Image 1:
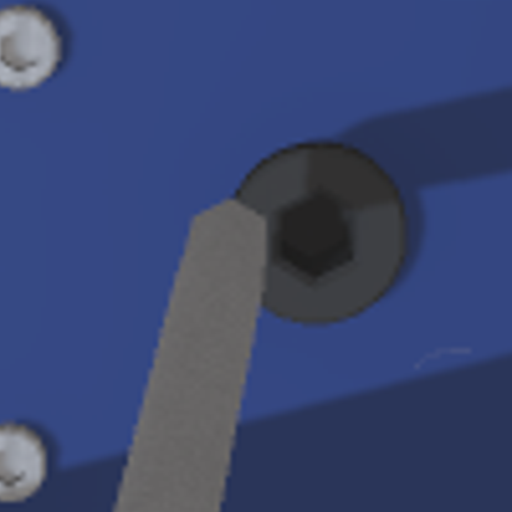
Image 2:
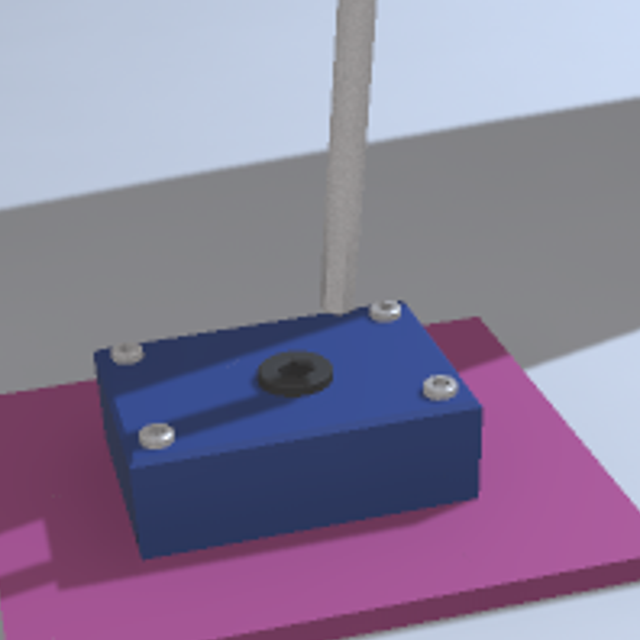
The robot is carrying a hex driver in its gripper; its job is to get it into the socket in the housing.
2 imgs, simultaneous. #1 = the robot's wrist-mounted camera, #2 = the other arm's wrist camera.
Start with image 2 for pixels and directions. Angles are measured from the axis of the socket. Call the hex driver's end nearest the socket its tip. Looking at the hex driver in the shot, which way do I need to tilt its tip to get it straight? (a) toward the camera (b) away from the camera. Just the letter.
b
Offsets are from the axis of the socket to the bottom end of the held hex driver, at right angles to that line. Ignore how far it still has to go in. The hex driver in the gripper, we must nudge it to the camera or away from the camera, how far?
Away from the camera, 0.7 mm.
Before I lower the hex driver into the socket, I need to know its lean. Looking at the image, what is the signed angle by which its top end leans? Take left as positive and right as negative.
-5.1°
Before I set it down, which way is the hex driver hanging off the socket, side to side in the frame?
Right
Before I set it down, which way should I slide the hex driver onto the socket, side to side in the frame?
Left
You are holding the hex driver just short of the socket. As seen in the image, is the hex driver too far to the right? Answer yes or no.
Yes
